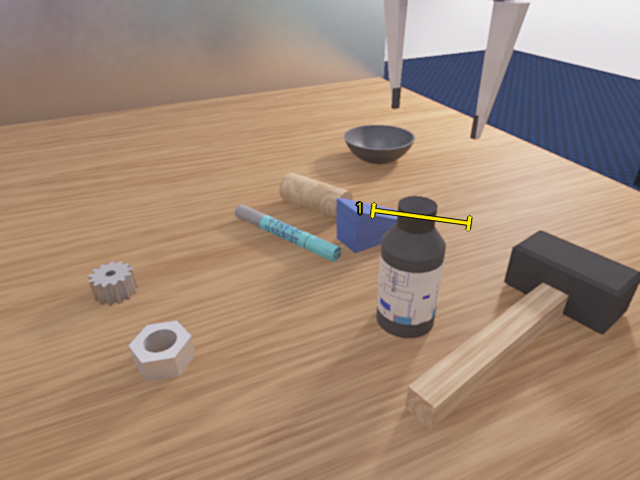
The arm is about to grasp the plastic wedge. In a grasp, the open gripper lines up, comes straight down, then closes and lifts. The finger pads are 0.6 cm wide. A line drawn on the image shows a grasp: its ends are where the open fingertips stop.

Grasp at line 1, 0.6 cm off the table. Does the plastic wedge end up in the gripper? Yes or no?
No
